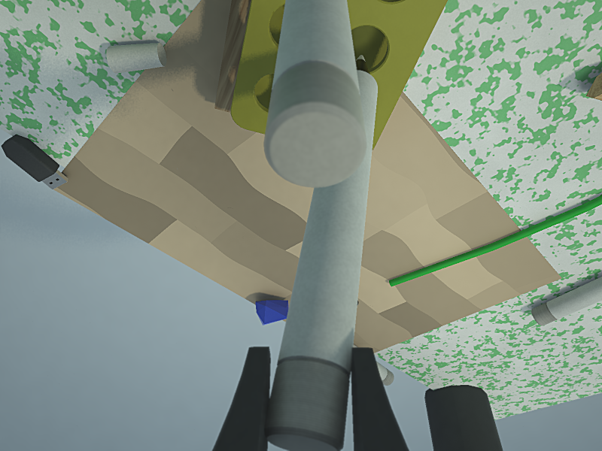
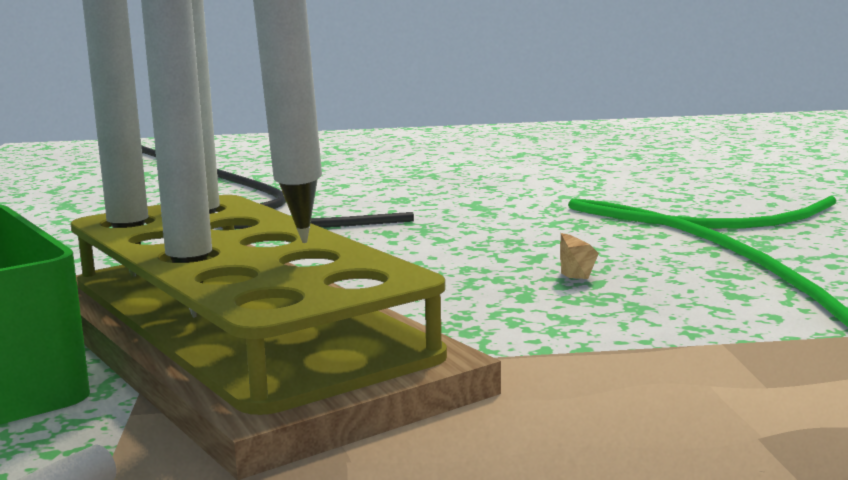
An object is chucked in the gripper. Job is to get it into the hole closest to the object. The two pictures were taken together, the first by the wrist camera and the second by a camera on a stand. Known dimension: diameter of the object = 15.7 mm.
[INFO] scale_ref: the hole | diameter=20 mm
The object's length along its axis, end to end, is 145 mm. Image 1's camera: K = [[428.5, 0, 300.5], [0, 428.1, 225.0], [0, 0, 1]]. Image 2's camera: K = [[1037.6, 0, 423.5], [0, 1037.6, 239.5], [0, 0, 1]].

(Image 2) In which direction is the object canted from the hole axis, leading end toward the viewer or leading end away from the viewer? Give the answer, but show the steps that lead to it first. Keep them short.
If it were straight, the object would be seen about 75° from end-on
It's seen about 66° from end-on
Its back end leans 75 - 66 = 9° toward the viewer, so its leading end points away from the viewer
=> away
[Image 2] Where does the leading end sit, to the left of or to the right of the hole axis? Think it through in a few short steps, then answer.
Leading end at (304, 242), hole at (308, 257)
Gap along the axis ≈ 5.5 mm
Pushed straight in, it lands at (305, 258)
Its miss has a component of 3.2 px to the left
Scale that way ≈ 3.02 px/mm
Offset = 3.2 / 3.02 = 1.1 mm
=> left
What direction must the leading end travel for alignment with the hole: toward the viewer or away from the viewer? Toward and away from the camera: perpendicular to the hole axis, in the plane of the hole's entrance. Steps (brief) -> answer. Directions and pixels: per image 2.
Image 2: leading end at (304, 242), hole at (308, 257)
Image 1: leading end at (361, 56), hole at (363, 51)
Let g be the gap along the axis, d the offset away from image 2's camera, and s the offset to the right in image 2
s ≈ -1.1 mm
In image 2 it looks 5.0 mm out along the axis: 0.96 g + 0.28 d = 5.0
In image 1 it looks -1.3 mm across the axis (right is positive): 0.86 d + 0.5 s = -1.3
Solving: g = 5.5 mm, d = -0.9 mm
=> away
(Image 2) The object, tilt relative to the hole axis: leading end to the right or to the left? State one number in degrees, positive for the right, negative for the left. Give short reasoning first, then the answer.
Leading end at (304, 242)
50 mm back along its center line: (289, 96)
If it were straight, that would be at (295, 91)
The difference has a component of 6.5 px to the left
At about 3.2 px/mm, that's 6.5 / 3.2 = 2.0 mm
Its back end leans asin(2.0 / 50) = 2° that way, so its leading end points to the right
=> +2
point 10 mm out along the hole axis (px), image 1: (365, 61)
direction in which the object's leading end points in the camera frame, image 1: [0.17, -0.76, 0.63]
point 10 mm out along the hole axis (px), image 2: (307, 228)
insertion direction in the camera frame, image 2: [0.03, 0.96, 0.27]
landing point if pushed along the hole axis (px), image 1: (360, 50)
